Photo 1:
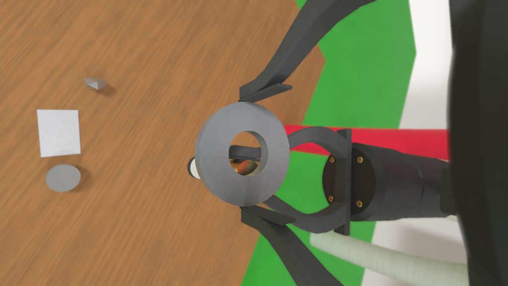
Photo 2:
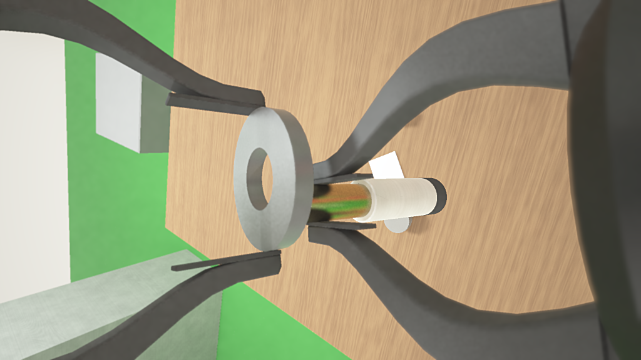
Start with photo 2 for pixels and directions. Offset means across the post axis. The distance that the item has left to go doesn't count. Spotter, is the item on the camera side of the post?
No
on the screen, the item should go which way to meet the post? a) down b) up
a
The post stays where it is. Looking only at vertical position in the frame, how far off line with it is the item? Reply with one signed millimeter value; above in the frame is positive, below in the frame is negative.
+11 mm
